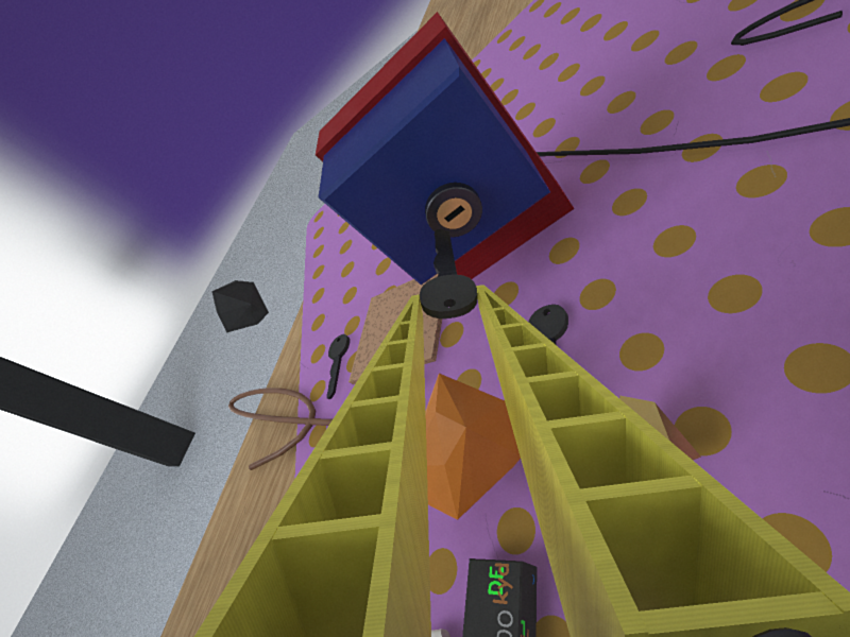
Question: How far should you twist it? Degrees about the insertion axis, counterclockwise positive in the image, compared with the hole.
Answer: +32

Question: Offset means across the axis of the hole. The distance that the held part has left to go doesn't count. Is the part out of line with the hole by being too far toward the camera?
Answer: No

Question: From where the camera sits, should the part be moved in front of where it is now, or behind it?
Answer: in front

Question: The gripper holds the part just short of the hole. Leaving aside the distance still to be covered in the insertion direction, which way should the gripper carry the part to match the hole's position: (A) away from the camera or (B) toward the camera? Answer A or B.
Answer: B

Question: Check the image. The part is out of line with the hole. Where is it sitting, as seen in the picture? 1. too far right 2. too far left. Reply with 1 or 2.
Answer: 2

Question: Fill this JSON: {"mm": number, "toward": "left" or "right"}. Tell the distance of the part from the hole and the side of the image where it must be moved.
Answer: {"mm": 7.7, "toward": "right"}

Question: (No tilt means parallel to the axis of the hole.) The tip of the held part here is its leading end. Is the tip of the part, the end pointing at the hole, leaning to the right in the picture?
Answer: Yes

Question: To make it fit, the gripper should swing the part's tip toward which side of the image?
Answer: Left

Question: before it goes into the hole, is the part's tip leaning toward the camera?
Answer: no

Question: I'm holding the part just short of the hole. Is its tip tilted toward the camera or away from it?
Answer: Away from the camera.

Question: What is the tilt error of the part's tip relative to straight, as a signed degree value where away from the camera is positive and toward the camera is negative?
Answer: +3°
